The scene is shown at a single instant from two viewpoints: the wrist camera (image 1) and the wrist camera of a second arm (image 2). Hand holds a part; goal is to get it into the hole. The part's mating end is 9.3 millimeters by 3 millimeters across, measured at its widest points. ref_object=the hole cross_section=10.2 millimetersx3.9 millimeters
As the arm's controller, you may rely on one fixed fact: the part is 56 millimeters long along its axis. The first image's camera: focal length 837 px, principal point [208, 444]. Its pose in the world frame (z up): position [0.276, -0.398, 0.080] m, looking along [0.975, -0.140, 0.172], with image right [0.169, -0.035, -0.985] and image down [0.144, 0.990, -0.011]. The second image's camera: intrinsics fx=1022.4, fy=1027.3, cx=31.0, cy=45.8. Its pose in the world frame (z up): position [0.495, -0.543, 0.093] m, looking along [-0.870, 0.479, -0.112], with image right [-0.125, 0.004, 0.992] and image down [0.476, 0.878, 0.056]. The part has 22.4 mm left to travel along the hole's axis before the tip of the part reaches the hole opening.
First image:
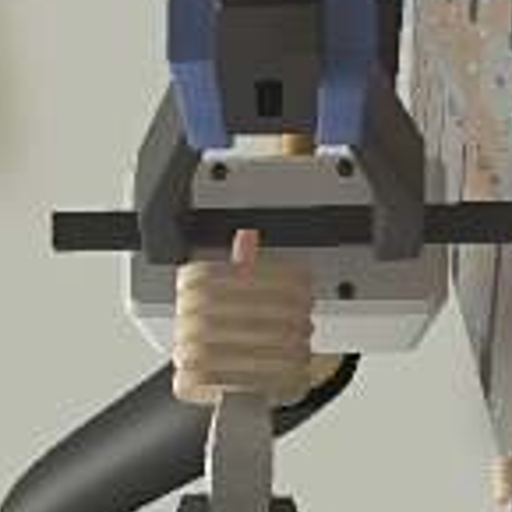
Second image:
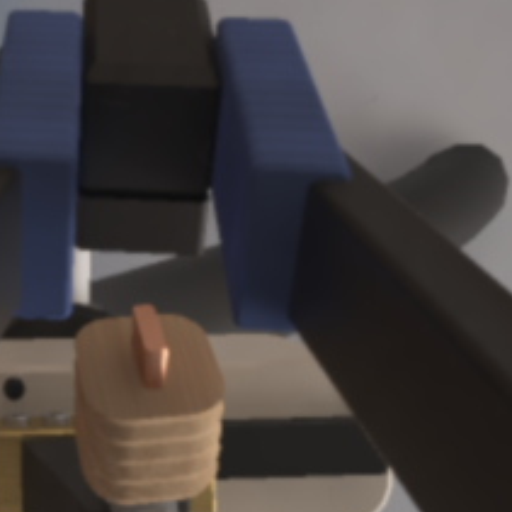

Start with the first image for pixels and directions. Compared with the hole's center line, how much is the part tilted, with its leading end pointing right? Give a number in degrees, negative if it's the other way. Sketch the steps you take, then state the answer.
Leading end at [245, 239]
30 mm back along its center line: [238, 446]
If it were straight, that would be at [242, 445]
The difference has a component of 4.4 px left
At about 7.14 px/mm, that's 4.4 / 7.14 = 0.6 mm
Its back end leans asin(0.6 / 30) = 1° that way, so its leading end points right
So: +1
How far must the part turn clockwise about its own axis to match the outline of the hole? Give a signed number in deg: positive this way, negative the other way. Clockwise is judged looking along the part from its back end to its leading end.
-10
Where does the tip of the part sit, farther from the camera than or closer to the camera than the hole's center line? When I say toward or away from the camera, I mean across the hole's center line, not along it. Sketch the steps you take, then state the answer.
Leading end at [245, 239], hole at [269, 99]
Gap along the axis ≈ 22.4 mm
Pushed straight in, it lands at [247, 95]
Its miss has a component of 3.8 px closer to the camera
Scale that way ≈ 3.72 px/mm
Offset = 3.8 / 3.72 = 1.0 mm
So: closer
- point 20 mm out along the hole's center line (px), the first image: [268, 226]
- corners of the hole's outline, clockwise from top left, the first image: [254, 80], [282, 79], [283, 116], [257, 117]
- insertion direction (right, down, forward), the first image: [0.02, -0.99, 0.14]
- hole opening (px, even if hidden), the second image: [136, 197]
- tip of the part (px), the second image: [149, 327]
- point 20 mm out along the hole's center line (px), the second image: [127, 318]
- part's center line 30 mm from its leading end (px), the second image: [141, 484]
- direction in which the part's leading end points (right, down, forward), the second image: [-0.01, -0.90, -0.44]
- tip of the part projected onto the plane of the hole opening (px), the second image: [161, 192]
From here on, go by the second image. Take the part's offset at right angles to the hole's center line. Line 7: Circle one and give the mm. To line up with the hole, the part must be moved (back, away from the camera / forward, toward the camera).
Forward, toward the camera, 1.5 mm
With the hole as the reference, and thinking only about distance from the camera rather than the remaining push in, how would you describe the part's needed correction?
Closer to the camera
